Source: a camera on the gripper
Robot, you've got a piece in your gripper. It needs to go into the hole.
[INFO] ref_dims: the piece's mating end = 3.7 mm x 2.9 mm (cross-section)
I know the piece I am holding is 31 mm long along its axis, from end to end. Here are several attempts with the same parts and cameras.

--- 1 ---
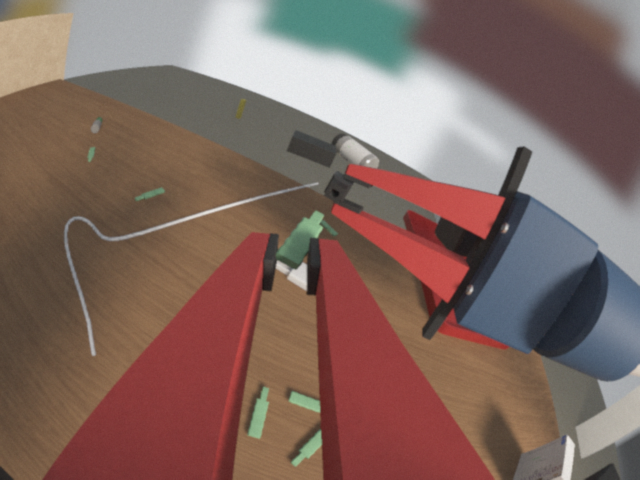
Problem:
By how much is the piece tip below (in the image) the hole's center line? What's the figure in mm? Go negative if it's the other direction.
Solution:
3
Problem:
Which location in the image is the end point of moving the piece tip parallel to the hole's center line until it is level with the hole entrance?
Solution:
(329, 199)
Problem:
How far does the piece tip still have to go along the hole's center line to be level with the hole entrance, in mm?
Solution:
Unclear from nearly end-on: about 20 to 33 mm. A look from the side would settle it.

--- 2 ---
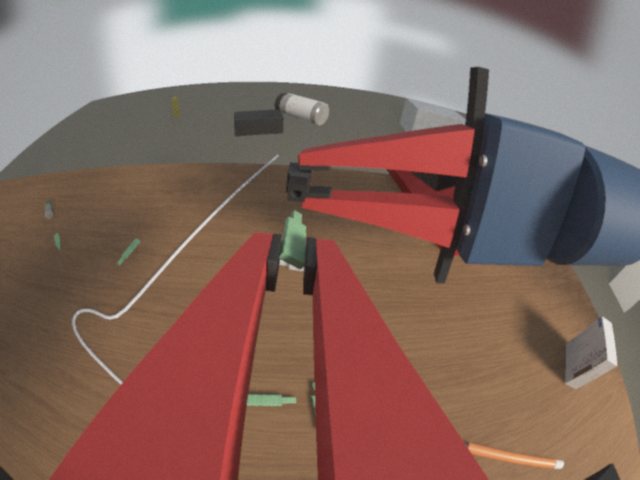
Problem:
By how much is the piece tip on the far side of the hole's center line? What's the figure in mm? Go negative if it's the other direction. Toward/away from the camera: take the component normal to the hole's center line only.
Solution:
1
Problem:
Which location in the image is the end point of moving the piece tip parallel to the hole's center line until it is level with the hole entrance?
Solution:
(298, 196)
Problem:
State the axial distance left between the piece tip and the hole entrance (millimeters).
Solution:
15 mm

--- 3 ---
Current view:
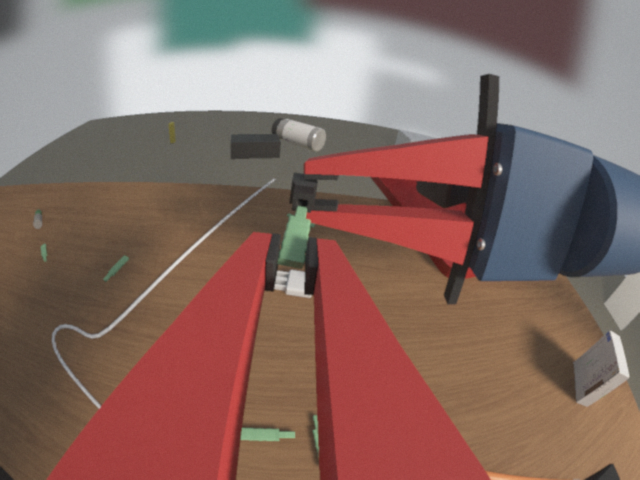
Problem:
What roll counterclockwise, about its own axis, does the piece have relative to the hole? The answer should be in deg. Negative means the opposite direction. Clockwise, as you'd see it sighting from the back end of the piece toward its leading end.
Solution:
-3
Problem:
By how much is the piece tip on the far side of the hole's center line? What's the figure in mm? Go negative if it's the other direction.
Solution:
1
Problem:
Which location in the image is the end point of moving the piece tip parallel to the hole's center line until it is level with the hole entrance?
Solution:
(302, 205)
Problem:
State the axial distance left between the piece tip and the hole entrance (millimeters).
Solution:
4 mm

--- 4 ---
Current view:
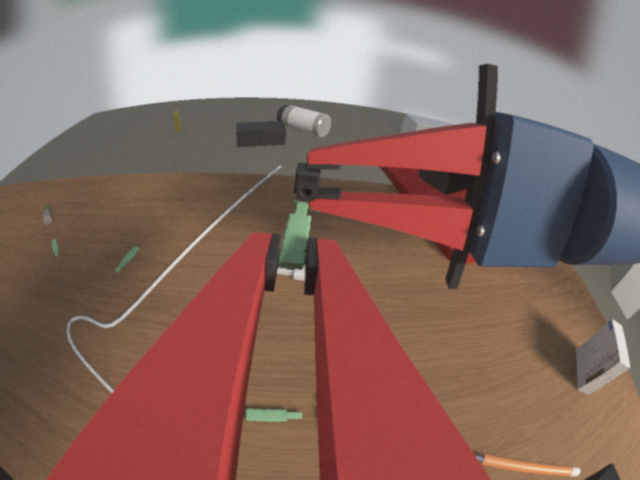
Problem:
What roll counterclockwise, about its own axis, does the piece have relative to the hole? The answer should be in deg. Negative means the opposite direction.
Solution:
2
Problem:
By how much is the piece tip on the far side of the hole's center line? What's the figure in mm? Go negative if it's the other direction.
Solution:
1
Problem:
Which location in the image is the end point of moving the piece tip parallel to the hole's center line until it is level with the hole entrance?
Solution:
(303, 194)
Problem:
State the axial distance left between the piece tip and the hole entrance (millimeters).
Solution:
10 mm

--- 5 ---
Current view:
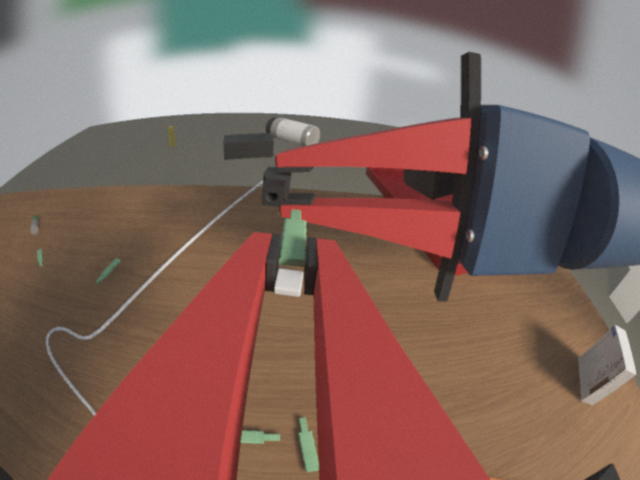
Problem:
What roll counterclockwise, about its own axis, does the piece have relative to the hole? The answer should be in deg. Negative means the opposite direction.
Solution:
0
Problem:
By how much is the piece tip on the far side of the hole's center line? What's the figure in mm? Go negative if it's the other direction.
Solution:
4
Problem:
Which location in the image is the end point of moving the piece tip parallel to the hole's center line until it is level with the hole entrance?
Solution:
(296, 211)
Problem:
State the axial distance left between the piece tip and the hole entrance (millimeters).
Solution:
1 mm
